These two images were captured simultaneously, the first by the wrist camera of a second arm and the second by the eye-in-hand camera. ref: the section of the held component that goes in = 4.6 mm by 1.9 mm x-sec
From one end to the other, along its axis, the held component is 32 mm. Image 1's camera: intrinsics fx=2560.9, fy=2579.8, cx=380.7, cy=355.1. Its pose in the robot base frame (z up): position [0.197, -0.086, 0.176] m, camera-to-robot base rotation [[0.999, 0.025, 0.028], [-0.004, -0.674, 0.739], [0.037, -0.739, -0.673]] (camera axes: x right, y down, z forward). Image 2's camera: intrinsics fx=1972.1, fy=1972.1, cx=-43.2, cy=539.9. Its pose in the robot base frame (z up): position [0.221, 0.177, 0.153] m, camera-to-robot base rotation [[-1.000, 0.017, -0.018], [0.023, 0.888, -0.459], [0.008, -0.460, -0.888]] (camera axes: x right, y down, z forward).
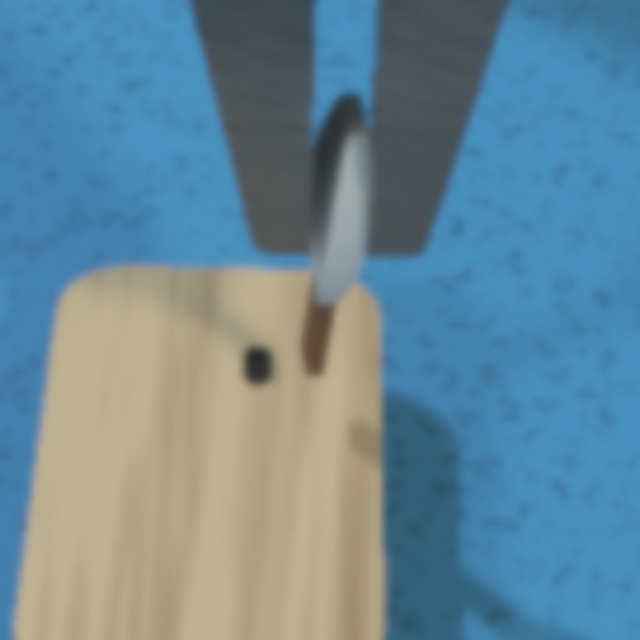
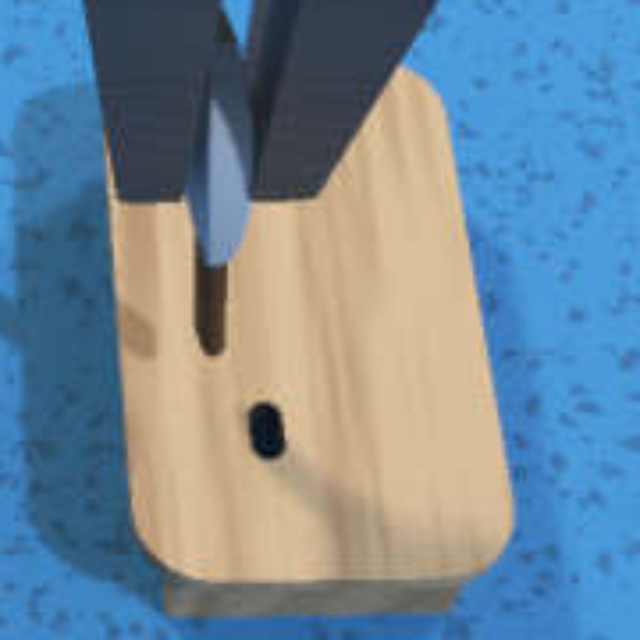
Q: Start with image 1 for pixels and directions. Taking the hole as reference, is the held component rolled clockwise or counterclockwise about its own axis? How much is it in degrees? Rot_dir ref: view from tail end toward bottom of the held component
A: 10° counterclockwise
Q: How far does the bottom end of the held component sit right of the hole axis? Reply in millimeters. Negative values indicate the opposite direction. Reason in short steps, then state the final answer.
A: Bottom at (311, 359), hole at (257, 365)
Gap along the axis ≈ 6.0 mm
Pushed straight in, it lands at (310, 406)
Its miss has a component of 53.7 px right
Scale that way ≈ 10.6 px/mm
Offset = 53.7 / 10.6 = 5.1 mm
Answer: 5.1
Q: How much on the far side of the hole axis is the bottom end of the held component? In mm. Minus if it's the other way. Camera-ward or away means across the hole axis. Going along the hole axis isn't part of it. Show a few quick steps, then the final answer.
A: Image 1: bottom at (311, 359), hole at (257, 365)
Image 2: bottom at (208, 337), hole at (266, 430)
Let g be the gap along the axis, d the offset away from image 1's camera, and s the offset to the right in image 1
s ≈ 5.1 mm
In image 1 it looks 0.6 mm out along the axis: 0.74 g + 0.68 d - 0.01 s = 0.6
In image 2 it looks 6.1 mm out along the axis: 0.53 g - 0.8 d - 0.29 s = 6.1
Solving: g = 6.0 mm, d = -5.5 mm
Answer: -5.5
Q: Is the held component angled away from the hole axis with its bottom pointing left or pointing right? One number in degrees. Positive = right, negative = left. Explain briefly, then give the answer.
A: Bottom at (311, 359)
30 mm back along its center line: (351, 134)
If it were straight, that would be at (318, 94)
The difference has a component of 32.5 px right
At about 11.97 px/mm, that's 32.5 / 11.97 = 2.7 mm
Its tail end leans asin(2.7 / 30) = 5° that way, so its bottom points left
Answer: -5
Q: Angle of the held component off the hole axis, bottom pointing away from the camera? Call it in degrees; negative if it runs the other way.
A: 9
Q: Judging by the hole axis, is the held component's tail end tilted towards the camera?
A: Yes
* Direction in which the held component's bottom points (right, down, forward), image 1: [-0.13, 0.62, 0.78]
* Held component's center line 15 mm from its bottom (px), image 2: (211, 204)
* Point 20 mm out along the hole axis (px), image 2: (306, 294)
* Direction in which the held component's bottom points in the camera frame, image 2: [0.09, 0.59, 0.80]
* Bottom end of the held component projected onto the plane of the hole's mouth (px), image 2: (200, 376)
